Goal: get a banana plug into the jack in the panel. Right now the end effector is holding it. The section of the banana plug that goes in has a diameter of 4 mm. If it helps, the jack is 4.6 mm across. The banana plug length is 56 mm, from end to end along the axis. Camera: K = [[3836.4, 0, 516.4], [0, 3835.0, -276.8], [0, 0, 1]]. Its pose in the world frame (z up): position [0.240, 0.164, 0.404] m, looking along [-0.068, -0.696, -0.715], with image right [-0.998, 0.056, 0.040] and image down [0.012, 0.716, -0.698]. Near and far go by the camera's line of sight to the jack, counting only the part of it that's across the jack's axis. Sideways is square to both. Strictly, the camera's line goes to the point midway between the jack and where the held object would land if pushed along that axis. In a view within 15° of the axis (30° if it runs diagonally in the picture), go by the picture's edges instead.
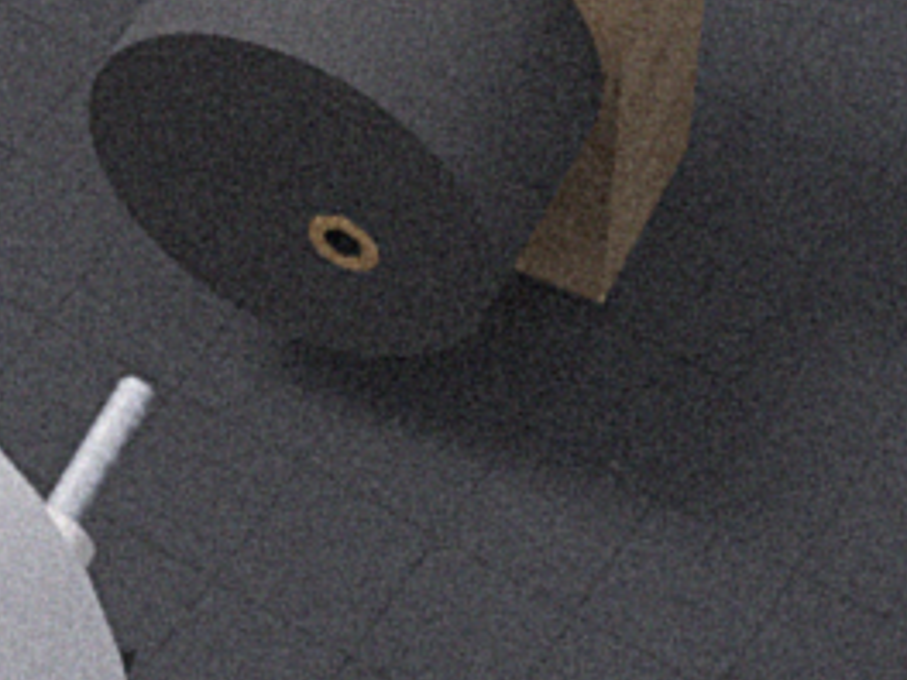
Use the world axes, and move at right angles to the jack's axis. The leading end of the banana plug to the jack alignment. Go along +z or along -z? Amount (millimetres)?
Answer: 7.9 mm -z
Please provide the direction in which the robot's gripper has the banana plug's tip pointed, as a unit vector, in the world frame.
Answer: [-0.46, -0.89, 0.04]
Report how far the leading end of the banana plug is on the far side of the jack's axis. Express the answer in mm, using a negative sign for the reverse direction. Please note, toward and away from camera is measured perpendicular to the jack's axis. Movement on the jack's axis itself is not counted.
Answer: -5.1
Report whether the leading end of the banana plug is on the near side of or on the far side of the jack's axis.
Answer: Near side
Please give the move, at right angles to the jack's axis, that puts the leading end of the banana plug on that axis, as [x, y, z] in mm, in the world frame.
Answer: [-6.6, 3.5, -7.9]
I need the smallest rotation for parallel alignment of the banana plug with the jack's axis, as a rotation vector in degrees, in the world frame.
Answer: [2, -1, -1]
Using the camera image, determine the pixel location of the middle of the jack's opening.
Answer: x=343, y=243
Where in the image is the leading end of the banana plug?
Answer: x=140, y=387
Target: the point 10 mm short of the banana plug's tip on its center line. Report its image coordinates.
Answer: x=92, y=466
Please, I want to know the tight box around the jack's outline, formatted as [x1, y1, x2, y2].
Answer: [323, 227, 363, 258]
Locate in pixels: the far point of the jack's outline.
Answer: x=336, y=252
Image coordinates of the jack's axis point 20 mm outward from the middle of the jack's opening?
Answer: x=255, y=385
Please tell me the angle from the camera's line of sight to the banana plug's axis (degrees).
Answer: 63
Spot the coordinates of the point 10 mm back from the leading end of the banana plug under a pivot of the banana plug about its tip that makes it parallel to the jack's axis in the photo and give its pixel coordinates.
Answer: x=91, y=464
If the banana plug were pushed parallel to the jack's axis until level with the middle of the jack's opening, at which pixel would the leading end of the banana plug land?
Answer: x=279, y=171
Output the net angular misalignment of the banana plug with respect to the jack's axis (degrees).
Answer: 2
